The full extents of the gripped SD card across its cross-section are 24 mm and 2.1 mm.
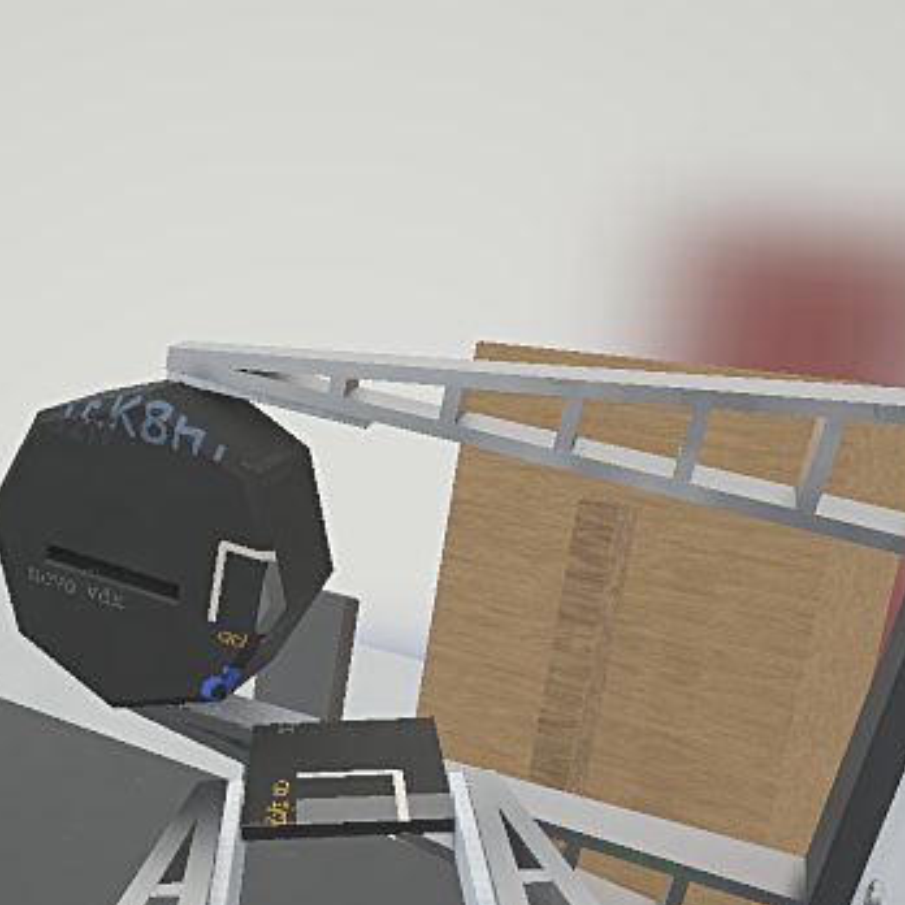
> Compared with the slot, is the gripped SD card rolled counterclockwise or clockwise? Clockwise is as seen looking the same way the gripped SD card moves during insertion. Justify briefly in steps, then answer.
Across its leading end, its midline runs from (253, 731) to (433, 723)
Matched to the slot, that would run from (255, 711) to (431, 743)
So it's rolled about 14° counterclockwise
Final answer: Counterclockwise
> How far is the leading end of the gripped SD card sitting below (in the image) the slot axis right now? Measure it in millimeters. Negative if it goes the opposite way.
7.0
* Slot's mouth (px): (110, 573)
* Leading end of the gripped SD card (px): (343, 727)
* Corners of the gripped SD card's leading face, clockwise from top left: (253, 723), (433, 716), (434, 731), (254, 738)
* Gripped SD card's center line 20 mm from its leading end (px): (346, 786)
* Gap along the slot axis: 30.6 mm
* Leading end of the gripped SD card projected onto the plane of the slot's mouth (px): (414, 654)
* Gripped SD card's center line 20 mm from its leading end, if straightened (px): (285, 787)
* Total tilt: 21 degrees
